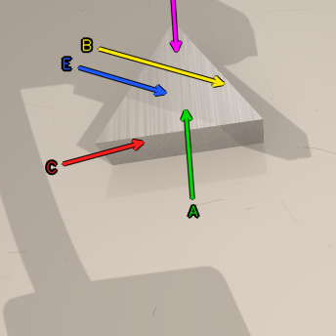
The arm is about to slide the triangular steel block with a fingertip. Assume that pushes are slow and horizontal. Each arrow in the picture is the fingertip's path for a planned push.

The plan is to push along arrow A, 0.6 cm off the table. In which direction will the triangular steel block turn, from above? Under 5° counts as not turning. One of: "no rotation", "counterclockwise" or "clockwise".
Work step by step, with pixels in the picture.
The push goes from (192, 198) to (185, 111).
In the picture, it goes mostly up.
The center of mass is at (182, 103). Projected to the push's height, it's at (184, 109).
The push's line passes through the center of mass.
Pushing up, through the center of mass, slides it with almost no turn.
Answer: no rotation
